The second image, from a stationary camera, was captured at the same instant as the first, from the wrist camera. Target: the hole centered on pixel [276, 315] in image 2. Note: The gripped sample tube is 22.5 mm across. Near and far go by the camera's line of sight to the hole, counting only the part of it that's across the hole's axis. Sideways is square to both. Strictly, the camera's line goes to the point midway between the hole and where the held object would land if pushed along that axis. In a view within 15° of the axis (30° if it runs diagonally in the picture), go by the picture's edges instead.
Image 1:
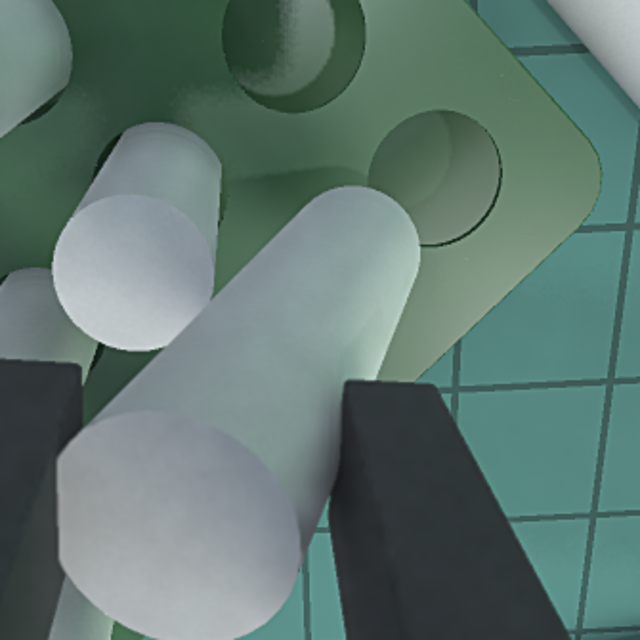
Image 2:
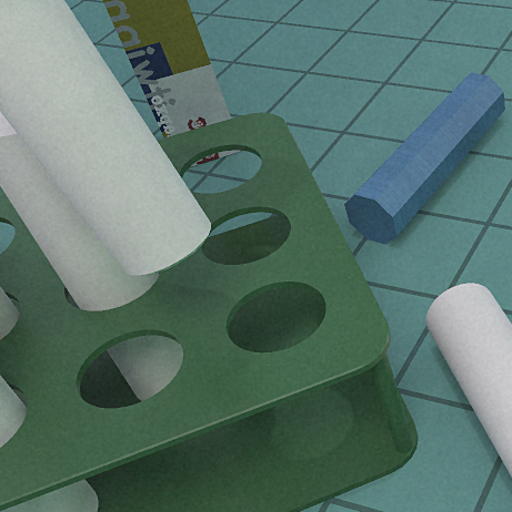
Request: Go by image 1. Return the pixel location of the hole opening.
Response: [434, 180]
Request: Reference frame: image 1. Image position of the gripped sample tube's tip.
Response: [354, 252]
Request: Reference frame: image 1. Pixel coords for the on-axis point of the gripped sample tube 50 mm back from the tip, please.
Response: [289, 351]
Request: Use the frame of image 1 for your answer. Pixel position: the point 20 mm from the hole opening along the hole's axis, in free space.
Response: [456, 205]
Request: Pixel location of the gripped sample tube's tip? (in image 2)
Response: [169, 248]
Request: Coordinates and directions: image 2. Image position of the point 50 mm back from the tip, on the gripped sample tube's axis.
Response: [28, 50]
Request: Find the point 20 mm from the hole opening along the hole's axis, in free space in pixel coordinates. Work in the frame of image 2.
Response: [252, 257]
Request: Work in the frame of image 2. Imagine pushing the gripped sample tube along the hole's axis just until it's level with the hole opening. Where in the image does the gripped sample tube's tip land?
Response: [204, 318]
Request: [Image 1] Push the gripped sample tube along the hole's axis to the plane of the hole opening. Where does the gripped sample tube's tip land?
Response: [340, 218]
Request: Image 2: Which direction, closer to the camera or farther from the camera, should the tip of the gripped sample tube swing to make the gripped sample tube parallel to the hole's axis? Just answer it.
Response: farther
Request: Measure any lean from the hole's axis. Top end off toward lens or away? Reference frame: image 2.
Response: away
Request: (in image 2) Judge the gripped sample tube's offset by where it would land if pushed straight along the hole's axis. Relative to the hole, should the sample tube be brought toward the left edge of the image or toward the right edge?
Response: It should be brought toward the right edge.
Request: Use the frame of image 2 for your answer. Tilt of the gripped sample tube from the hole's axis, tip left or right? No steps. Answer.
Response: right
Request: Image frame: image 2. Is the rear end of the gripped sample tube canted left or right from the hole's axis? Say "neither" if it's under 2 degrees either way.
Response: left
